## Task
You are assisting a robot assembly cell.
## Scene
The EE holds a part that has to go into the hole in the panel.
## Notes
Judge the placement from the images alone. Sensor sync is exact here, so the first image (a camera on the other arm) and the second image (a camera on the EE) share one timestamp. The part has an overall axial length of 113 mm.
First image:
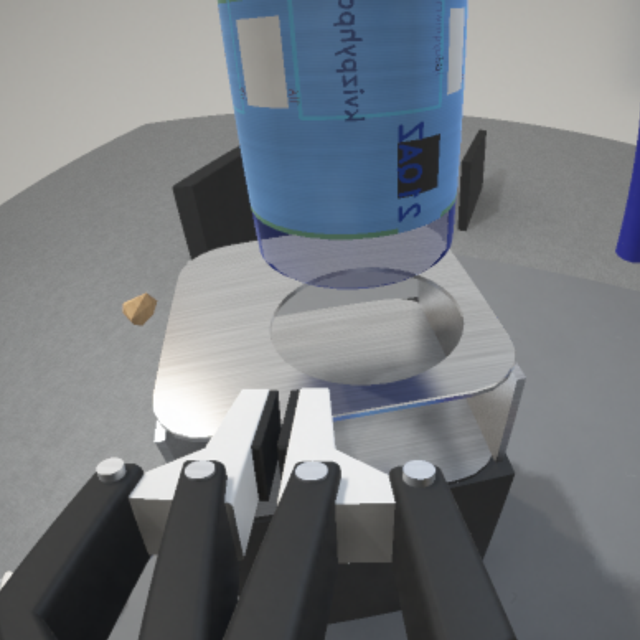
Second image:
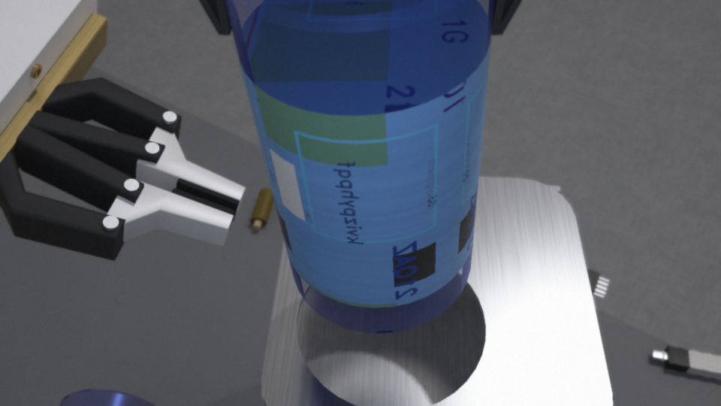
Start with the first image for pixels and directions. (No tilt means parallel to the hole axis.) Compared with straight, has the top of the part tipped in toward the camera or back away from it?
It has tipped 4 degrees in toward the camera.
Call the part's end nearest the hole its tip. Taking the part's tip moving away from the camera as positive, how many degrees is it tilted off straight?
4°
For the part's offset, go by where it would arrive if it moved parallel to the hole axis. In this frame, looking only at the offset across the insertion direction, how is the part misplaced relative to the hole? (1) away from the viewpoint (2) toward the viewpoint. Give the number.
2
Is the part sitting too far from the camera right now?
No
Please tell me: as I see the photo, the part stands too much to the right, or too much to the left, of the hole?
Too much to the left
